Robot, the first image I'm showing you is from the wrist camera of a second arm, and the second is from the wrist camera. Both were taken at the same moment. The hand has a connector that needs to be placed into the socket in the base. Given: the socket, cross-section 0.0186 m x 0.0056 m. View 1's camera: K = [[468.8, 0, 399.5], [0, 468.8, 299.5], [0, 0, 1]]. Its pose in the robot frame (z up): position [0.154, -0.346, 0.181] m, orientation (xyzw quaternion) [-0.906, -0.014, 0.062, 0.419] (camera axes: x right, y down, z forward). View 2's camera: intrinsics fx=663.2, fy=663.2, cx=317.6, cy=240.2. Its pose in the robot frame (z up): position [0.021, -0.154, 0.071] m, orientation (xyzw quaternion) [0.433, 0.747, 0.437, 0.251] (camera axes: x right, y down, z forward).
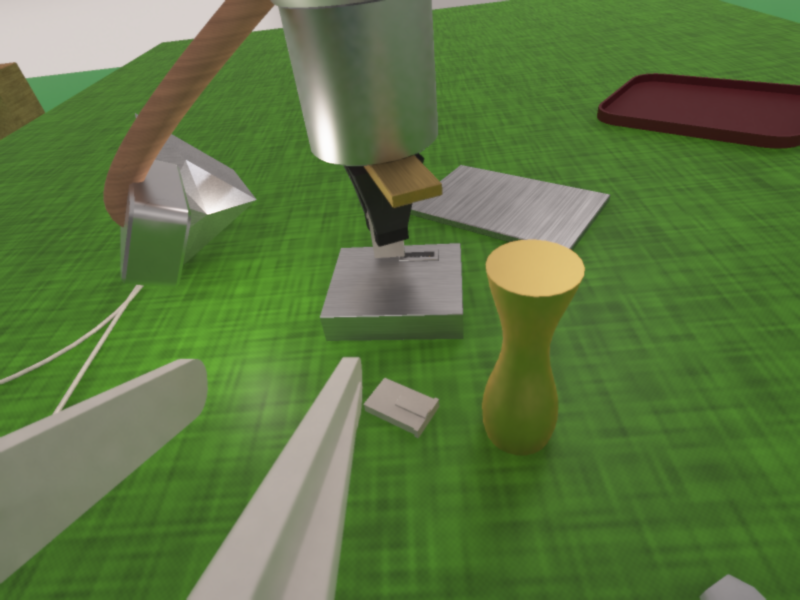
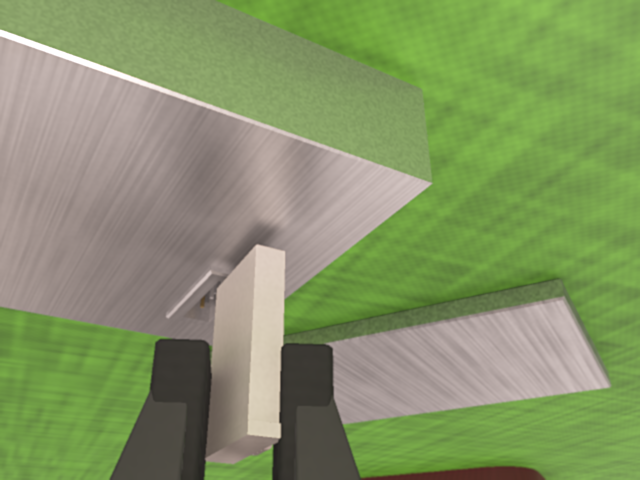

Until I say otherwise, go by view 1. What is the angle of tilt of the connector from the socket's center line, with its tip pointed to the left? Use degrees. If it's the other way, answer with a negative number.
0
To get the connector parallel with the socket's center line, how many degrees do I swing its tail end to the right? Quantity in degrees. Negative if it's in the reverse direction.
0
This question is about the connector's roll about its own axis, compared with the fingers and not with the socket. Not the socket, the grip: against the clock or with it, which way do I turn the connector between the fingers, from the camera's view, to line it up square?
against
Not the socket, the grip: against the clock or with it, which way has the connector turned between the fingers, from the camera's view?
with
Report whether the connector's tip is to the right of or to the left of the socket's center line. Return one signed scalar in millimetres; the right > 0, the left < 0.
-17
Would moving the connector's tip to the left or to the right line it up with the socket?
Right
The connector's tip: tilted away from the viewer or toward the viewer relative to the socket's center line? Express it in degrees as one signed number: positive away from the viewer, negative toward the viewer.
0
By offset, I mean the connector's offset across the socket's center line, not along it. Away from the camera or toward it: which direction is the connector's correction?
Toward the camera.
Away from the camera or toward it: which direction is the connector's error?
Away from the camera.
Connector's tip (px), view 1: x=389, y=255
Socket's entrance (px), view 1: x=418, y=254
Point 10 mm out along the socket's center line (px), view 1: x=417, y=240
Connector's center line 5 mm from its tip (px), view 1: x=388, y=248
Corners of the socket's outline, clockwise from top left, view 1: x=403, y=252, x=434, y=251, x=434, y=256, x=403, y=257
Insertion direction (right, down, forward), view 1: [0.10, 0.76, 0.64]
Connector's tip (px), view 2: x=249, y=269
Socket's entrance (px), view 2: x=213, y=302
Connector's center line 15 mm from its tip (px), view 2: x=245, y=353
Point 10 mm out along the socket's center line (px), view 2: x=209, y=353
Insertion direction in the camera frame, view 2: [0.00, -0.87, 0.49]
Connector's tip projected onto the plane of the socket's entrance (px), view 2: x=249, y=265
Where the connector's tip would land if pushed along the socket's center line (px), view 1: x=390, y=256
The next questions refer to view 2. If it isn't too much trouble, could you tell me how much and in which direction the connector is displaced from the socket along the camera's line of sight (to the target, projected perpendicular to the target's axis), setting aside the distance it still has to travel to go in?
16 mm toward the camera
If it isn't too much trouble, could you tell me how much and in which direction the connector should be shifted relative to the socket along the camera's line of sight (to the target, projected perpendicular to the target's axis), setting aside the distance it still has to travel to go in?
16 mm away from the camera
